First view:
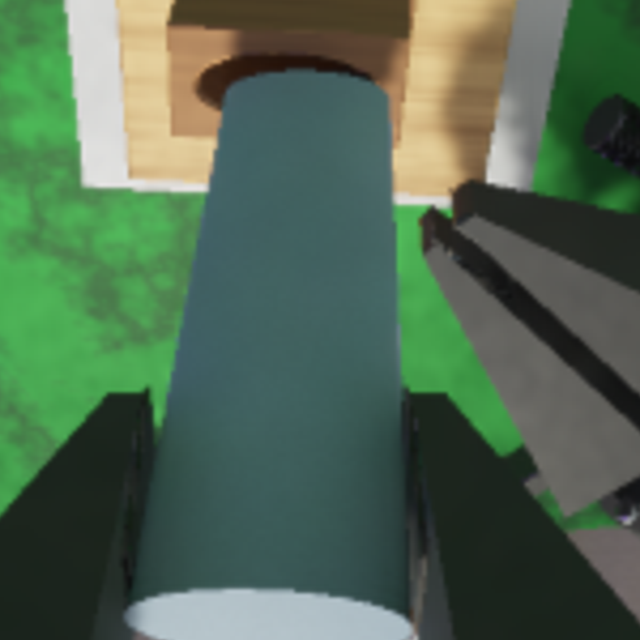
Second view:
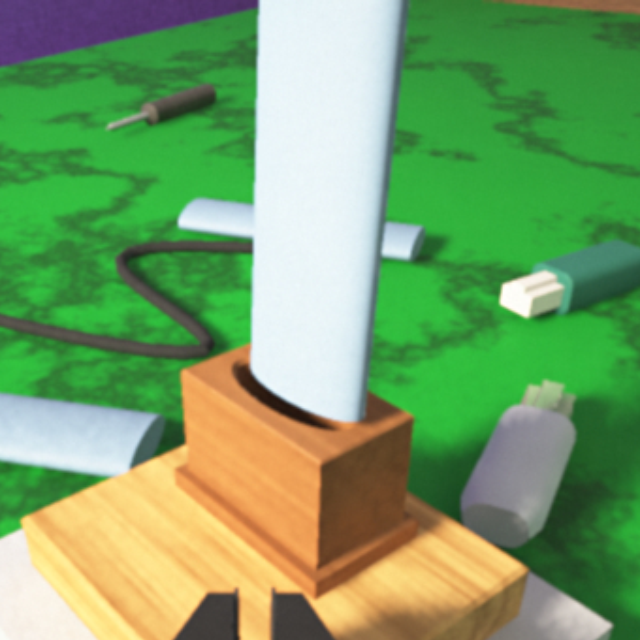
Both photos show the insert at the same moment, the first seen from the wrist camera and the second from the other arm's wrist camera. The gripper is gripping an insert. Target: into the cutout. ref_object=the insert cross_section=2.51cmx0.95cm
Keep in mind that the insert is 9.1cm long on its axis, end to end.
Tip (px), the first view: (307, 98)
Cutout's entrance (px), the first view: (286, 89)
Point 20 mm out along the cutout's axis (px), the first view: (279, 167)
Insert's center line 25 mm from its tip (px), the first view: (300, 192)
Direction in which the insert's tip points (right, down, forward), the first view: [0.05, -0.58, 0.81]
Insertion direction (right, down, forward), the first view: [0.05, -0.62, 0.78]
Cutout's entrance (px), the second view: (292, 391)
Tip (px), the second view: (305, 389)
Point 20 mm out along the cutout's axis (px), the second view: (294, 280)
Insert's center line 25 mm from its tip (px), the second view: (314, 242)
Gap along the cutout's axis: 1.9 mm
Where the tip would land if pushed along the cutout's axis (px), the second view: (305, 399)
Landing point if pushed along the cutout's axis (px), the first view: (307, 91)
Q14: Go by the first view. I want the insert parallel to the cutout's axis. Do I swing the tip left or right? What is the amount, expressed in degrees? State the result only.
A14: 0.3 deg left
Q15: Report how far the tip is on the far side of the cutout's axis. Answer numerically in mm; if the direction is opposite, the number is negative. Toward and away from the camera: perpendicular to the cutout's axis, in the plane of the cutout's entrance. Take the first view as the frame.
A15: 0.0
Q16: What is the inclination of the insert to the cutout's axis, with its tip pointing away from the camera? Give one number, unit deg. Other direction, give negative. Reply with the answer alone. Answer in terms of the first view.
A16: +2.8
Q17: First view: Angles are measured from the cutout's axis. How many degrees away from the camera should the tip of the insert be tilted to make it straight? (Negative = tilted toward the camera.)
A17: -2.8°
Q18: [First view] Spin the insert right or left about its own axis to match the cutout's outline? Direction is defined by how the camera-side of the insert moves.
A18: Right
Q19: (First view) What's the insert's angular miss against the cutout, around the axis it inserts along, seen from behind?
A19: 1.9 degrees counterclockwise
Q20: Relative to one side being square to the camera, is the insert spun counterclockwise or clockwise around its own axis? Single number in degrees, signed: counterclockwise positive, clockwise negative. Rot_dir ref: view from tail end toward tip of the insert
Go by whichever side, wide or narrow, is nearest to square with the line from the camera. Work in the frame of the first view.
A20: +3.1
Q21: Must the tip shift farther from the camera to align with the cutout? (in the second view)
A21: Yes
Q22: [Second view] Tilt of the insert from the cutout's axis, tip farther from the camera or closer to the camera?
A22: Closer
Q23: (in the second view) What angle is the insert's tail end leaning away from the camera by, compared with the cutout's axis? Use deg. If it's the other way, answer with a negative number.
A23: +2.0
